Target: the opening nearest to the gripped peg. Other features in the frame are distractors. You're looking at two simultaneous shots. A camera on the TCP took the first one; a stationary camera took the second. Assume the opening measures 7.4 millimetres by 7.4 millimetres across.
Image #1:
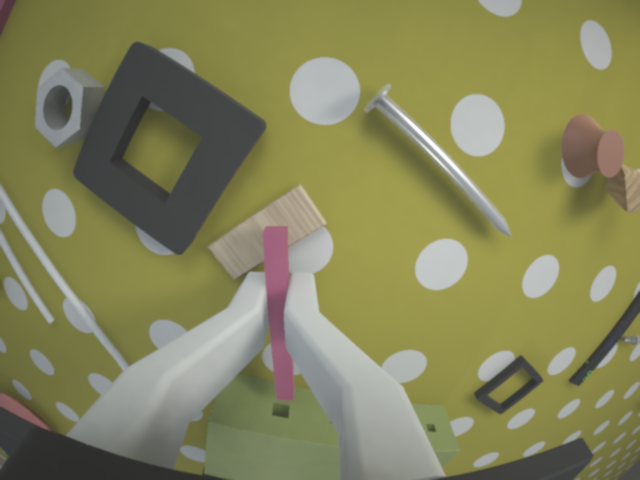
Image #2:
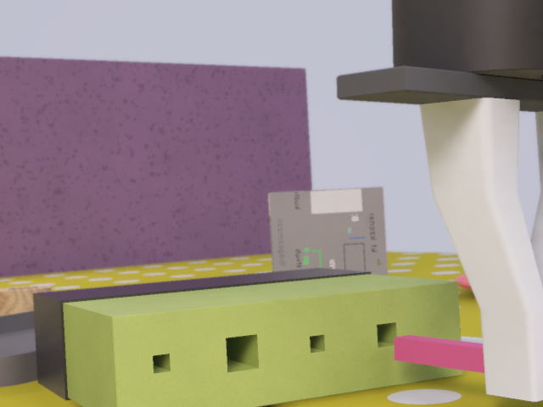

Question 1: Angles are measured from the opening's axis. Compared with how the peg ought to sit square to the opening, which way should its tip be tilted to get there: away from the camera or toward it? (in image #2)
Away from the camera
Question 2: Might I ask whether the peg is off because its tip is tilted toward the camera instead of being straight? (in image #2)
Yes
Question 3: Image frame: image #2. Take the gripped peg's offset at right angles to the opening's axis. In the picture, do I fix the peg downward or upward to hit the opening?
Fix it upward in the picture.
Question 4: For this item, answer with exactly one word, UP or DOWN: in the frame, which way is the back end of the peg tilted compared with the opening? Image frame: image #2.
UP
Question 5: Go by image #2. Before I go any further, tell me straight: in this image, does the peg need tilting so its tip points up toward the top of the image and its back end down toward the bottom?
Yes
